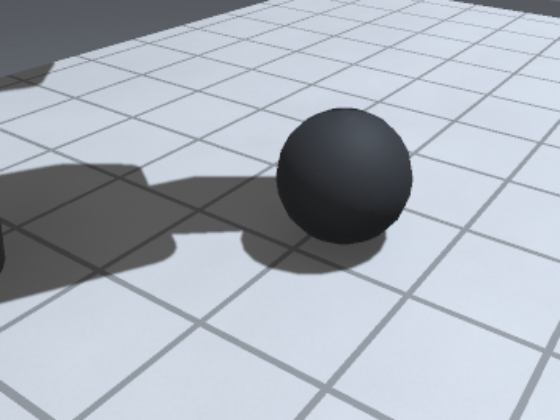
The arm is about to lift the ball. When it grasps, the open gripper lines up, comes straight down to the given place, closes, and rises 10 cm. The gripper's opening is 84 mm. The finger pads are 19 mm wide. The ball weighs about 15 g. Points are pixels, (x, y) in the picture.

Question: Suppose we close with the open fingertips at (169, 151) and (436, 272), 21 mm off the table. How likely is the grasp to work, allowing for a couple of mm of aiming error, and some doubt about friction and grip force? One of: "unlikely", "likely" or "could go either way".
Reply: unlikely
